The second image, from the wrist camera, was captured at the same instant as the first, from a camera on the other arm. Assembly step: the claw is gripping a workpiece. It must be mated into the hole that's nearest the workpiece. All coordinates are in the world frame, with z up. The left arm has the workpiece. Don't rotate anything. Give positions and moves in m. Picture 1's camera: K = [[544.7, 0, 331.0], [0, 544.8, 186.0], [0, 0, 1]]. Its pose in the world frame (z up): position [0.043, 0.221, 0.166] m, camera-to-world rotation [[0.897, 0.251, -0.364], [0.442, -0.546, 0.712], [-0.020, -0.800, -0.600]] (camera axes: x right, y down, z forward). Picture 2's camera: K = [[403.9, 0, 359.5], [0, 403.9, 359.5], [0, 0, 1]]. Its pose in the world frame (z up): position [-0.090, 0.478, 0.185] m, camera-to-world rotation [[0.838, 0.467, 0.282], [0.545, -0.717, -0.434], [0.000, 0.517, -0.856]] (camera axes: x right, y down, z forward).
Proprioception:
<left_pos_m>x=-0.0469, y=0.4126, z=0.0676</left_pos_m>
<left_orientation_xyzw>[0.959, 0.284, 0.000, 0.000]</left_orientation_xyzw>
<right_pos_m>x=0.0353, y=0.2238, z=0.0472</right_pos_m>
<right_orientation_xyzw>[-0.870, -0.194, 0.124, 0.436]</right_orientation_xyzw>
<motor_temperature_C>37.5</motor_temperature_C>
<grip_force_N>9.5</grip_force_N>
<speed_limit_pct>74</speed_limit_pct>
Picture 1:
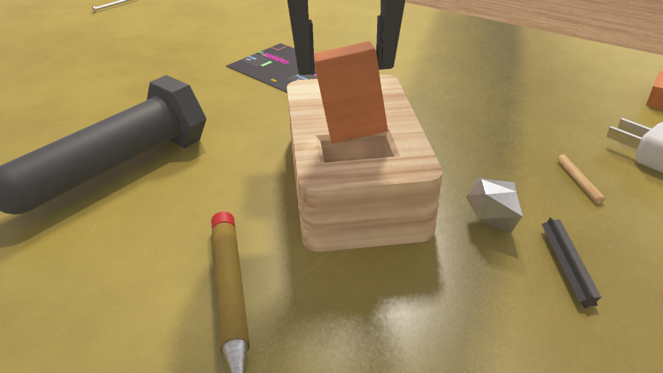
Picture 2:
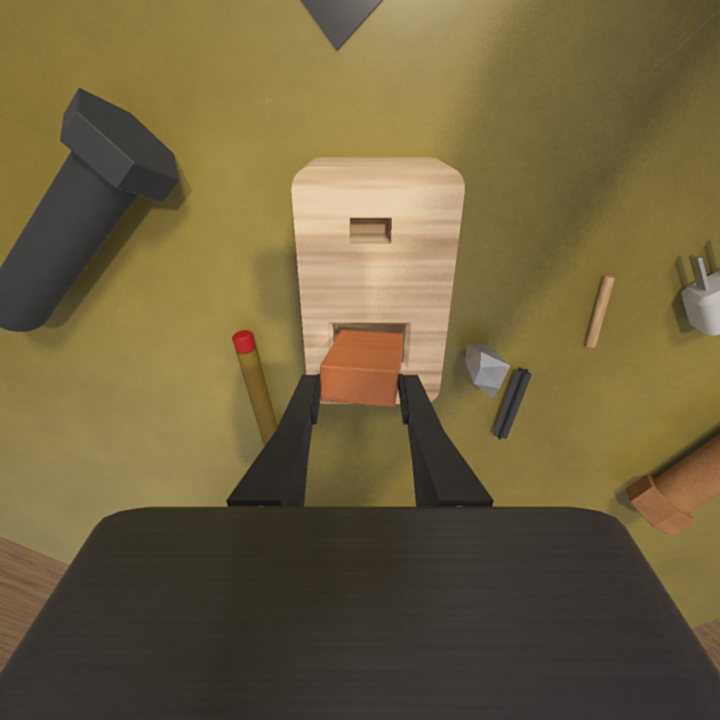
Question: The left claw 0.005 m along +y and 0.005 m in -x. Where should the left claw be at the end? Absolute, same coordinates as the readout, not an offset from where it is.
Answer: x=-0.0519, y=0.4176, z=0.0676
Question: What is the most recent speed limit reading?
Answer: 74%
